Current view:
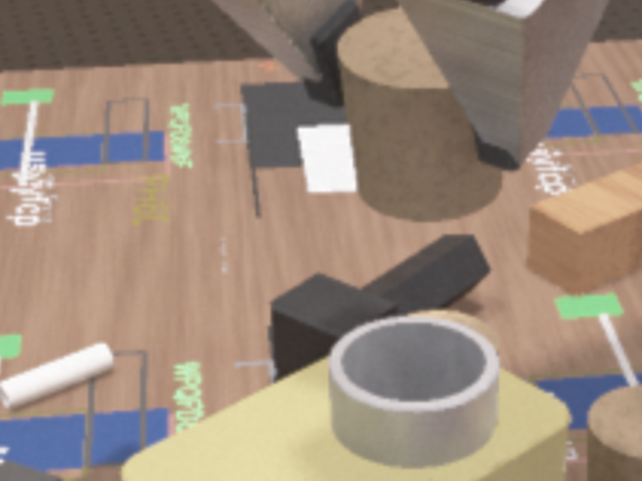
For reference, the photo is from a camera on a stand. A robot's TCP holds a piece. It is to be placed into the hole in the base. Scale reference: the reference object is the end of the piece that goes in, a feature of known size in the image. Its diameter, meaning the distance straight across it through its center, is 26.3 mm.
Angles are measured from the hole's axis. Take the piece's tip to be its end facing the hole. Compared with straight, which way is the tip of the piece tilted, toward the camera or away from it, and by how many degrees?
Away from the camera, 4.8°
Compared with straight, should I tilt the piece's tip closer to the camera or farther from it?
Closer to the camera.
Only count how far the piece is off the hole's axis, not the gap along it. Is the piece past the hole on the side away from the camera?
No
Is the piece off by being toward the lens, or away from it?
Toward the lens, 1.8 mm.
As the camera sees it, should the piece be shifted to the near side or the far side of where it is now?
the far side
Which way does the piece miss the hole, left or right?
right
